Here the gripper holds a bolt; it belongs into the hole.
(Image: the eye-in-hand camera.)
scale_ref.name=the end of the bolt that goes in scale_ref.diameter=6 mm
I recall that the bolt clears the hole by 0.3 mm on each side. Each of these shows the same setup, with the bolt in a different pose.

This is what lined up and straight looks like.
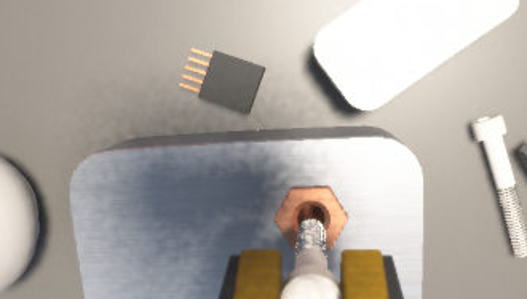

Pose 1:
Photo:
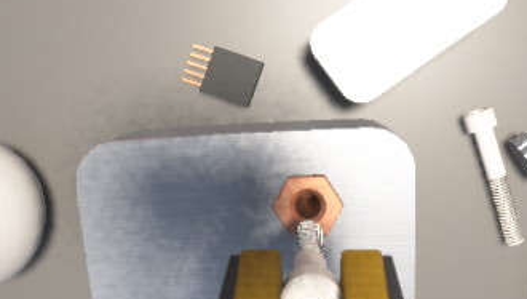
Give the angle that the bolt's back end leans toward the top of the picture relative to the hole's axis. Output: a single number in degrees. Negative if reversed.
1
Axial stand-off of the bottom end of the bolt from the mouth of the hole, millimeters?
Can't tell exactly when looking along the axis: probably 8 to 23 mm. A look from the side would help.

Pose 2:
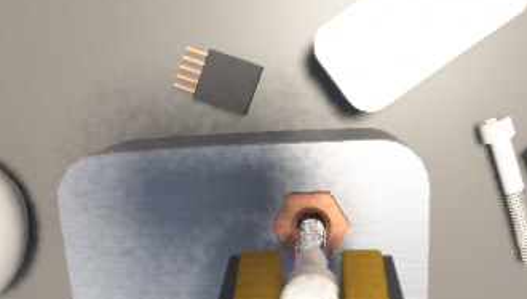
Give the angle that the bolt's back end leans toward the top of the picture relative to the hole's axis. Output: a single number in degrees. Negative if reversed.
0
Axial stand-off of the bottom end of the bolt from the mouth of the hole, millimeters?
Can't tell exactly when looking along the axis: probably 0 to 9 mm. A look from the side would help.

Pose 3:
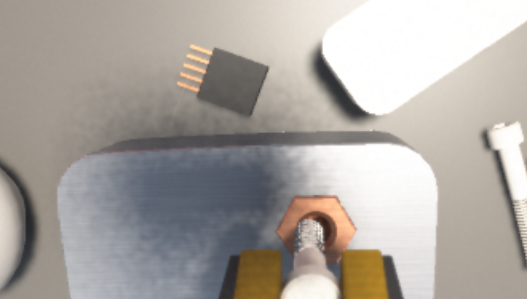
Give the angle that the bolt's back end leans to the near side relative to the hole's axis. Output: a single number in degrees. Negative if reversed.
0
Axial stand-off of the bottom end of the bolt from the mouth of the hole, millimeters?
0 mm

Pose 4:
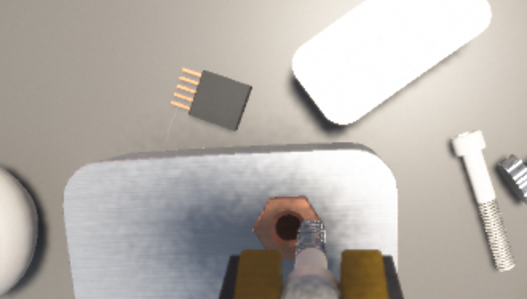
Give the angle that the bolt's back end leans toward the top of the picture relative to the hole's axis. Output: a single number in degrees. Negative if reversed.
-3
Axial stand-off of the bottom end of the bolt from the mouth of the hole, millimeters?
Can't tell exactly when looking along the axis: probably 6 to 21 mm. A look from the side would help.

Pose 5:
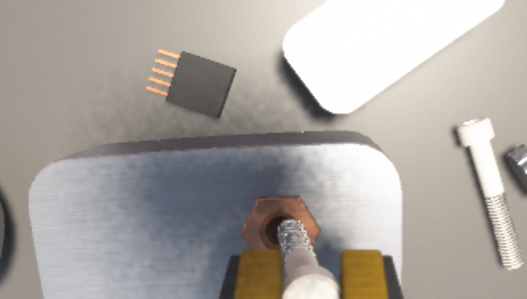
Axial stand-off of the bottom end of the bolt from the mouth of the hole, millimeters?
1 mm

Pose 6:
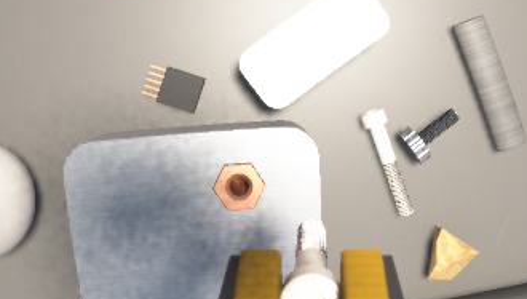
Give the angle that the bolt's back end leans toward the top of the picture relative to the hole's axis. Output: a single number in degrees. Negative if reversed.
0
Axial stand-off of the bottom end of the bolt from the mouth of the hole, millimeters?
Can't tell exactly when looking along the axis: probably 55 to 75 mm. A look from the side would help.

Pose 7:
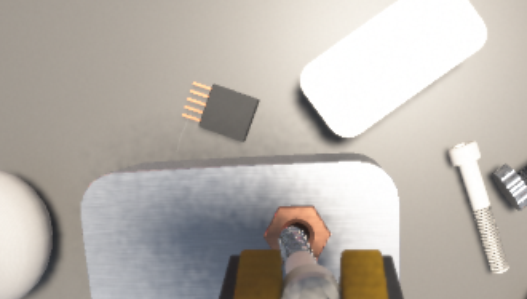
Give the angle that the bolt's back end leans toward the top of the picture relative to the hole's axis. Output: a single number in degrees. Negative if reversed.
-1
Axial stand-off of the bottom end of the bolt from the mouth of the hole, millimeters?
Can't tell exactly when looking along the axis: probably 15 to 31 mm. A look from the side would help.
